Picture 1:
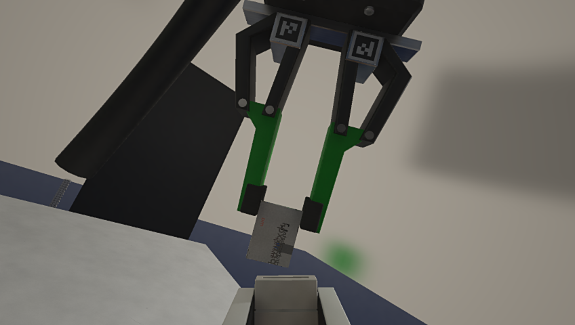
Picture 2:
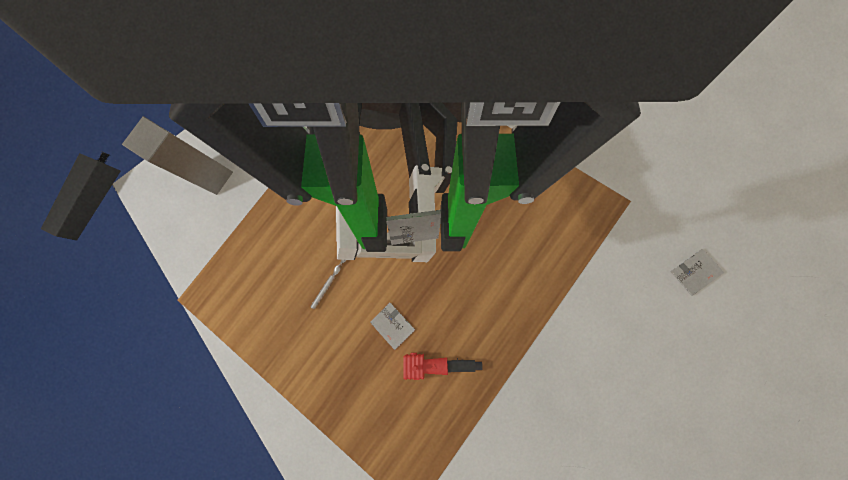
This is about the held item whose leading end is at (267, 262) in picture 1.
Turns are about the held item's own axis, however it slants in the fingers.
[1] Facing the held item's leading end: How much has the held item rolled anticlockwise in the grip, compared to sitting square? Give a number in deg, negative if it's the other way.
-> -8

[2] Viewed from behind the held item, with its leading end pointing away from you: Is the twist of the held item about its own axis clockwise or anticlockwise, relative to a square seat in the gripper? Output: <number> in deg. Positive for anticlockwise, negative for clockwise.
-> 8

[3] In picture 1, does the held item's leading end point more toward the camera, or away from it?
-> Away

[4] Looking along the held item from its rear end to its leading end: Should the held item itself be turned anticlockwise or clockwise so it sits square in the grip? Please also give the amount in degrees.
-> Clockwise, 8 deg
